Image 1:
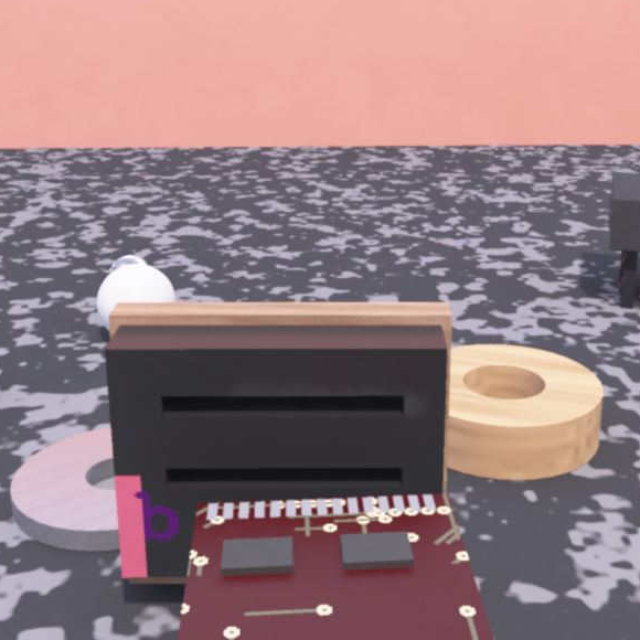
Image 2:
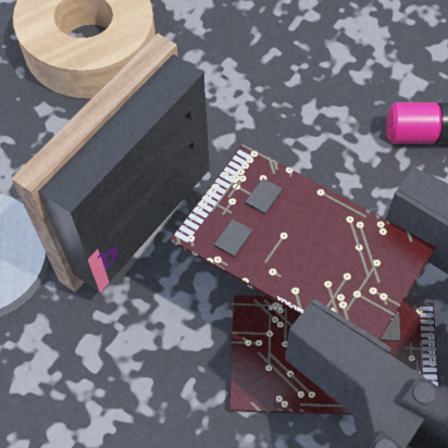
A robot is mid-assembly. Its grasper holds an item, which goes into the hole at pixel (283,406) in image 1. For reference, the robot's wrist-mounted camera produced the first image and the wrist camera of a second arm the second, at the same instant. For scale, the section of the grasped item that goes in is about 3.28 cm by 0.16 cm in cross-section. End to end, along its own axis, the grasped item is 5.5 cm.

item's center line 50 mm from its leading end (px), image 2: [385, 289]
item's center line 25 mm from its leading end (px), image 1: [334, 631]
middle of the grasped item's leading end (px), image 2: [207, 191]
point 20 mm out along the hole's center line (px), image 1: [272, 479]
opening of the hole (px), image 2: [146, 162]
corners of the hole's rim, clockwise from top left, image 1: [161, 396], [404, 395], [403, 416], [162, 417]
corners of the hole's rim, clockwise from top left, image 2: [190, 110], [191, 119], [101, 216], [98, 208]

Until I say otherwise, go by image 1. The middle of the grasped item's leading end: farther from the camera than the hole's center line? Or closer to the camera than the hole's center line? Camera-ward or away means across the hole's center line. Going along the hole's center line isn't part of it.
farther

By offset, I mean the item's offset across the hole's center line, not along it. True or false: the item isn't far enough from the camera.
False
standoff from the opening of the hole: 13 mm
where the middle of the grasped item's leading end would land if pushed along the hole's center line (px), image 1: [326, 454]
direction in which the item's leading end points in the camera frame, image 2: [-0.86, -0.50, 0.13]
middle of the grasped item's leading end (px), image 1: [324, 503]
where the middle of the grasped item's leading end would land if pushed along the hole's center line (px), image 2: [165, 164]

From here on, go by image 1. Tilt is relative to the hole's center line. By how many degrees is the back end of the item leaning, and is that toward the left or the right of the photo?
4°, toward the right.

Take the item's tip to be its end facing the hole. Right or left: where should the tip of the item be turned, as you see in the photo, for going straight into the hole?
right
